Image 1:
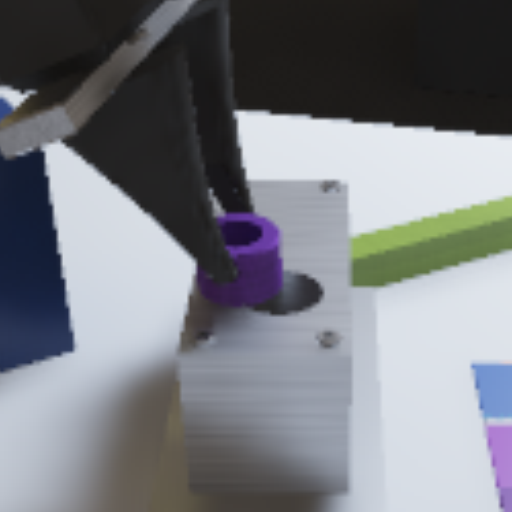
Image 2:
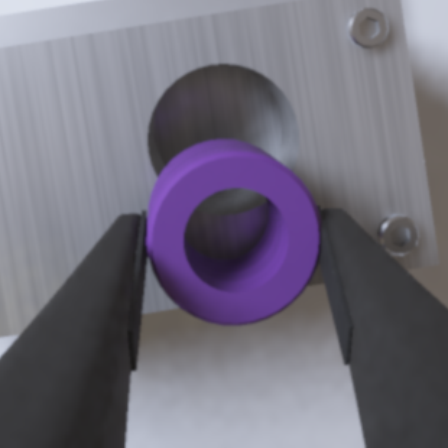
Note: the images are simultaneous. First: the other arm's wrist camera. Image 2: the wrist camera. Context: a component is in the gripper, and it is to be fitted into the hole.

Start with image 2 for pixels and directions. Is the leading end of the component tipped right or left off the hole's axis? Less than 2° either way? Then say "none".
Left

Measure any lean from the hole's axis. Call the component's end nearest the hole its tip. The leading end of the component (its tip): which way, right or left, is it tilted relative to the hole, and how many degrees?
Left, 3°

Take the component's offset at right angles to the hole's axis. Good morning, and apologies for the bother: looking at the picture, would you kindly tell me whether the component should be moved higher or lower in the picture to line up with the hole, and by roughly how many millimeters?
Higher, by 10.4 mm

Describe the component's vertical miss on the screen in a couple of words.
Too far down

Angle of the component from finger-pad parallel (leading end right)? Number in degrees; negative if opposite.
-4

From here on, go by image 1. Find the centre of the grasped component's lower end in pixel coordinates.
[240, 282]

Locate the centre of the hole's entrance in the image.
[280, 292]

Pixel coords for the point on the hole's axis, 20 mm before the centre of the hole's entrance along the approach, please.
[278, 221]

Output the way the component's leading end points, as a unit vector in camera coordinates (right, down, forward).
[-0.03, 0.79, 0.62]

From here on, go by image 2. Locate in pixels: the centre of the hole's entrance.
[223, 139]

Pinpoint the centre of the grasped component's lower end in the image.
[224, 214]

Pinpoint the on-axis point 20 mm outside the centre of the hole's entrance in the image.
[232, 157]

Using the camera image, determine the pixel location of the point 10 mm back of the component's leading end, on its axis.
[232, 231]

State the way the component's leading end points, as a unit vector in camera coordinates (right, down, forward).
[-0.07, -0.05, 1.00]

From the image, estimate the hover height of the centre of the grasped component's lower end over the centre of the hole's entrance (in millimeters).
1.7

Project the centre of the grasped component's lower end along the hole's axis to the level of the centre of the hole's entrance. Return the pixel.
[223, 212]

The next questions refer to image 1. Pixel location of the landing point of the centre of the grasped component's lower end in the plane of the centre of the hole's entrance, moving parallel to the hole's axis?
[240, 288]
